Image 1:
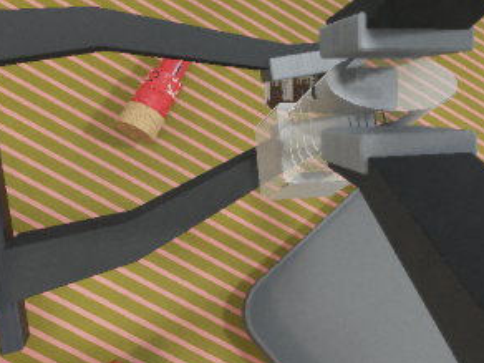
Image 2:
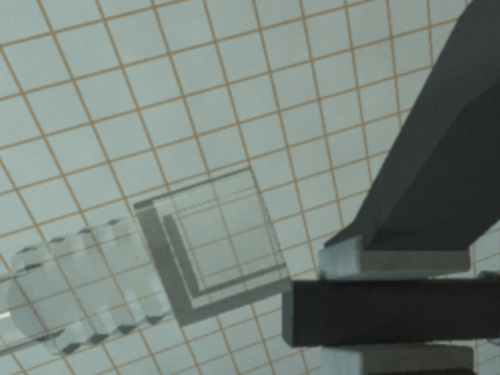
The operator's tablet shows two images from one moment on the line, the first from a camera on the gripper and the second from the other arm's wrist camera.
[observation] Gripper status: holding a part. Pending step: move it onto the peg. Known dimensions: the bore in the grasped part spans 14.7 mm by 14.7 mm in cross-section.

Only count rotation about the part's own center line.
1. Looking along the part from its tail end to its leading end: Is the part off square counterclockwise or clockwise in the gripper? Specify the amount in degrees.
Clockwise, 1.6 degrees
